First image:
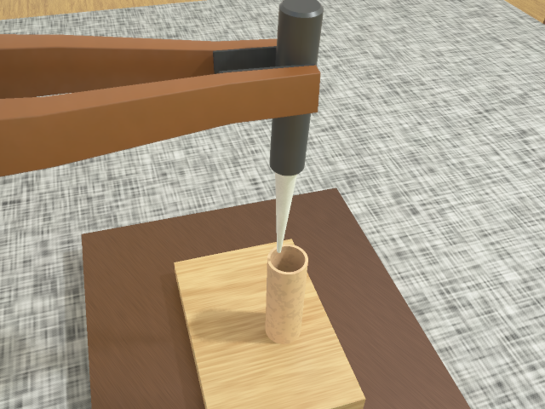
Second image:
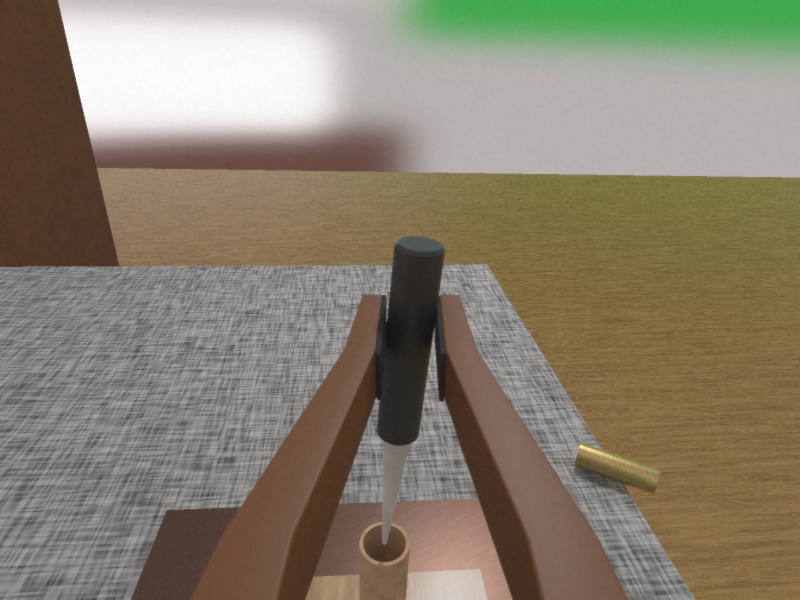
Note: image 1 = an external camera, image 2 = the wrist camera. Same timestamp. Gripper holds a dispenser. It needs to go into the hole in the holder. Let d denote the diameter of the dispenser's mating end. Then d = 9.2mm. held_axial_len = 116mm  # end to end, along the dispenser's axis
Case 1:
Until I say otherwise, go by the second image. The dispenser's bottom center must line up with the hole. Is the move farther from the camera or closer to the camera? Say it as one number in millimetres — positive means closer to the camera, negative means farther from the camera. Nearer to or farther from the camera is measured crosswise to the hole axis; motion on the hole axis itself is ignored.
-4

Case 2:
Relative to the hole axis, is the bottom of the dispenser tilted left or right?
Left

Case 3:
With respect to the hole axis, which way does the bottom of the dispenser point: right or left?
Left

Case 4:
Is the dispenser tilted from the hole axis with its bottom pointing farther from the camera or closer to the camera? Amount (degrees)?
Closer, 1 degree
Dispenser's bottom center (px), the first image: (278, 251)
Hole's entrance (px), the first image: (287, 258)
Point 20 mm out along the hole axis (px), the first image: (289, 227)
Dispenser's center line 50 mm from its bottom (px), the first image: (286, 168)
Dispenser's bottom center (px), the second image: (384, 542)
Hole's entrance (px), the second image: (384, 542)
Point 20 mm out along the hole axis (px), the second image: (385, 505)
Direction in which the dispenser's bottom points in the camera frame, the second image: [-0.10, 0.89, 0.44]
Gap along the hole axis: 6 mm
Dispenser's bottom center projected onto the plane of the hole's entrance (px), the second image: (384, 553)
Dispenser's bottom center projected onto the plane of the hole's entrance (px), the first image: (278, 260)
